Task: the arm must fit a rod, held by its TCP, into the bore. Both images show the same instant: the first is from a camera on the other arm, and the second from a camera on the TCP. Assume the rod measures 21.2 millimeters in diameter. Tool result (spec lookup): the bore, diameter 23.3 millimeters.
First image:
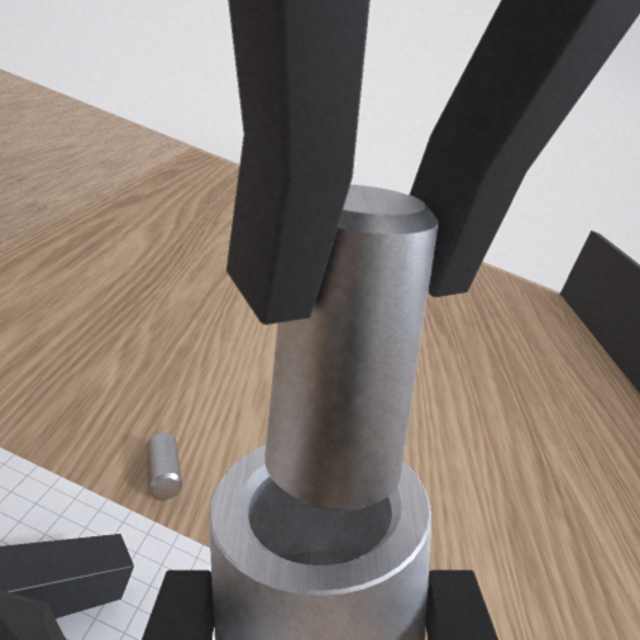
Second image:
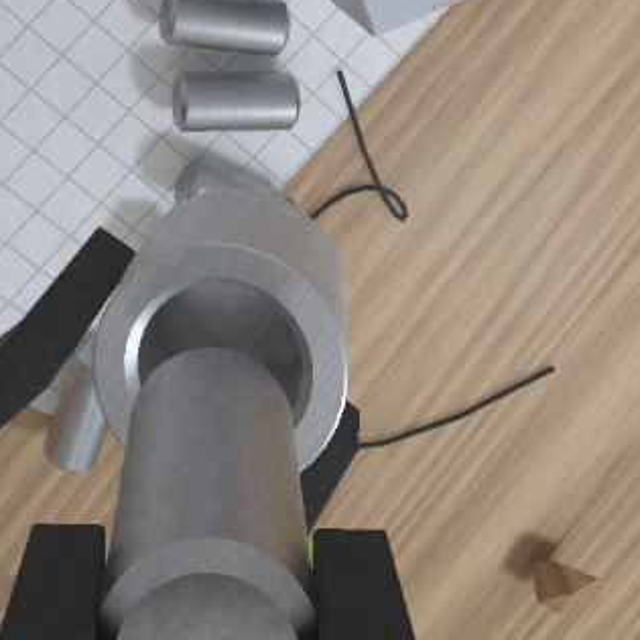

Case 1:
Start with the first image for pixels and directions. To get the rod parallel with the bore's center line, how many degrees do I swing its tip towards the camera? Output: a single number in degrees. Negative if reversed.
-3.0

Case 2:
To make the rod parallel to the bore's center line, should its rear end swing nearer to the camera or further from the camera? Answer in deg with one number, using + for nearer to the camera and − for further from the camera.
3.0

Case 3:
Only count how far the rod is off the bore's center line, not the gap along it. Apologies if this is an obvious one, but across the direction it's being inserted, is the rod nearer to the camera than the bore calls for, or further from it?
nearer

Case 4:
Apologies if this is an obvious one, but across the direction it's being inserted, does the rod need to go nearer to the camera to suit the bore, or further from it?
further

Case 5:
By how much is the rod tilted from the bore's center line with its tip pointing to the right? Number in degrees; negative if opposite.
-5.9

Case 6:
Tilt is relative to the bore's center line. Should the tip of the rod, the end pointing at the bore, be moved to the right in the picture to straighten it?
Yes

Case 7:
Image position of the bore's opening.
[319, 500]

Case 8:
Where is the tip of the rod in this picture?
[331, 473]

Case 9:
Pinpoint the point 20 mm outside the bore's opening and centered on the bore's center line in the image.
[319, 390]

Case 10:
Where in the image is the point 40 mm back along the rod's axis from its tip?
[361, 225]

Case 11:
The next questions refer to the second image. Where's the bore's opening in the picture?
[217, 370]

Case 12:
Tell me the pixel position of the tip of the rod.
[211, 420]

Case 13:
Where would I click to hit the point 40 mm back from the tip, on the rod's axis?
[207, 632]

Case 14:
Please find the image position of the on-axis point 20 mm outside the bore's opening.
[198, 444]

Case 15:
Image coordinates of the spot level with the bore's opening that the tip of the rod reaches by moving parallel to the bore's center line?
[217, 394]

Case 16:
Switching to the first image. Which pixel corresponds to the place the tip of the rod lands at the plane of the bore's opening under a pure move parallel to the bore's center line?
[331, 512]
